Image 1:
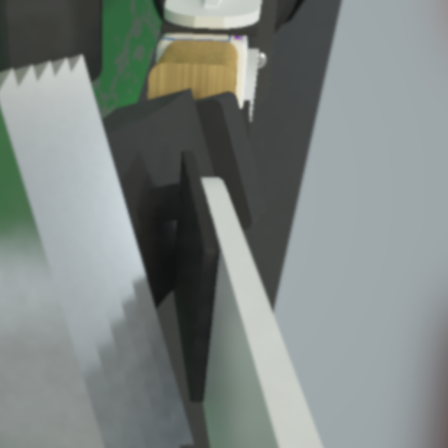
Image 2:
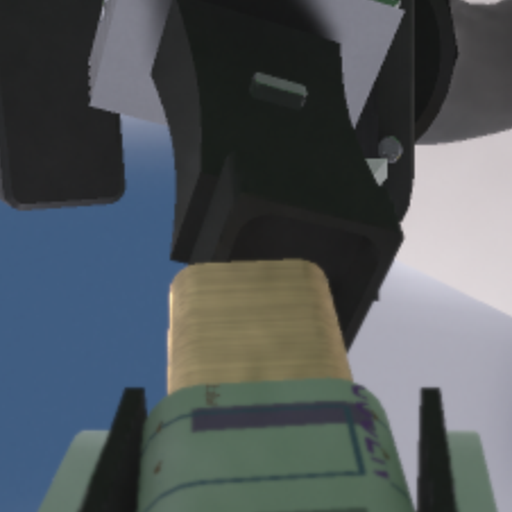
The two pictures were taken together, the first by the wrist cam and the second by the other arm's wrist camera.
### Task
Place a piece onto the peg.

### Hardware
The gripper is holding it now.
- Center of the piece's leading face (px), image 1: [192, 164]
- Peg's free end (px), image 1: [191, 107]
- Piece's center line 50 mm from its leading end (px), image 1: [33, 268]
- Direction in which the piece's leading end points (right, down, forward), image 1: [0.44, -0.25, 0.86]
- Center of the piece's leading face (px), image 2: [294, 284]
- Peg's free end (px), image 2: [251, 334]
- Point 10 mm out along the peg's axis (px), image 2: [247, 295]
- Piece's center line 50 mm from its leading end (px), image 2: [247, 65]
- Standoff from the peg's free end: 16.6 mm
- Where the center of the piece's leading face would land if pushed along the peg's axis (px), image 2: [306, 346]
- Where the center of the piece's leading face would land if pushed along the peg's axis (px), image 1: [198, 137]
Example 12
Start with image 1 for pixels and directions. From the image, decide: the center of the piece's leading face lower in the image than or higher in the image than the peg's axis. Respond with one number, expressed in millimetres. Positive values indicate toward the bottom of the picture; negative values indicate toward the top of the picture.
5.5
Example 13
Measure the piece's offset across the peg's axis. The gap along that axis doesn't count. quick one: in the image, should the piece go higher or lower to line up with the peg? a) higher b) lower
a
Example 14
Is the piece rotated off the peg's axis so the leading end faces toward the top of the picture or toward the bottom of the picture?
Down
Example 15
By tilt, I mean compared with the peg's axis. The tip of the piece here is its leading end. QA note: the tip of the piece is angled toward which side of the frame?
Right
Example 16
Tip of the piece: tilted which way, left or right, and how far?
16° to the right
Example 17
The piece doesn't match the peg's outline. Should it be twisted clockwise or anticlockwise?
clockwise
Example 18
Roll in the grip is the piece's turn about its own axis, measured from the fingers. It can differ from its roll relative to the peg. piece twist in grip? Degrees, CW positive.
-18°
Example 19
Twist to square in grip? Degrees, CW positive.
+18°
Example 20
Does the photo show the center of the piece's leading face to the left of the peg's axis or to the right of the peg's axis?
Right
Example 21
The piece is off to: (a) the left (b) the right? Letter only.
b
